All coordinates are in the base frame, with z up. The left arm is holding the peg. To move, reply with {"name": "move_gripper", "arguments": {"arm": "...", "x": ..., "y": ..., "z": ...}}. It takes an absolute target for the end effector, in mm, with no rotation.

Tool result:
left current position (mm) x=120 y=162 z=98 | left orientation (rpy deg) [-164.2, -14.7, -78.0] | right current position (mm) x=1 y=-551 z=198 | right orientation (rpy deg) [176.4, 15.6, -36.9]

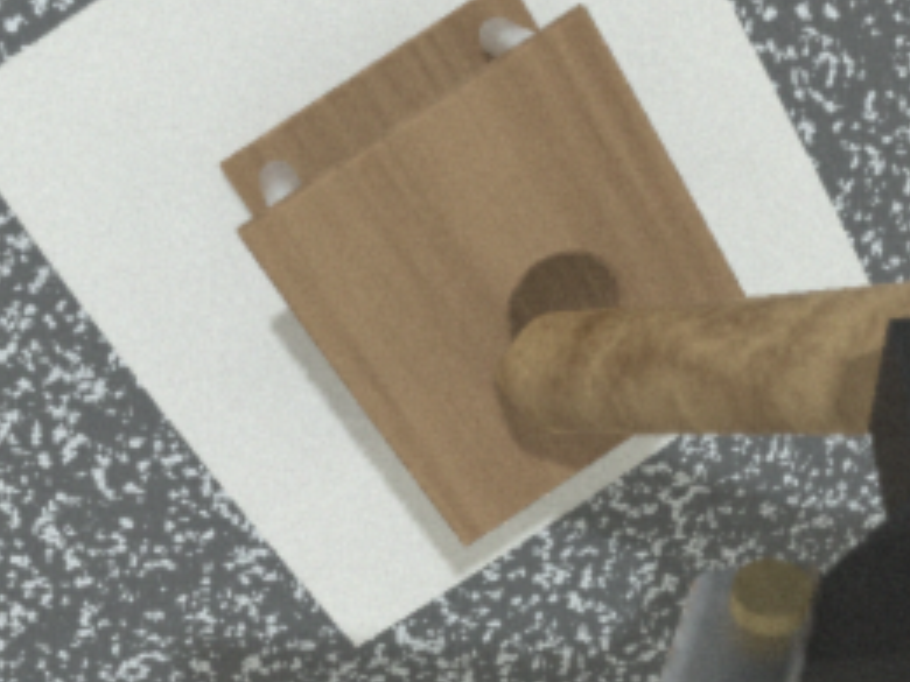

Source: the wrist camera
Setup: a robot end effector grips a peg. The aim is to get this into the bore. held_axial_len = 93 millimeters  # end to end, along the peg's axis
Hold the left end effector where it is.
{"name": "move_gripper", "arguments": {"arm": "left", "x": 120, "y": 162, "z": 98}}
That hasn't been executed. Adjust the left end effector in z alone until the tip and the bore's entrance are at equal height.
{"name": "move_gripper", "arguments": {"arm": "left", "x": 120, "y": 162, "z": 96}}
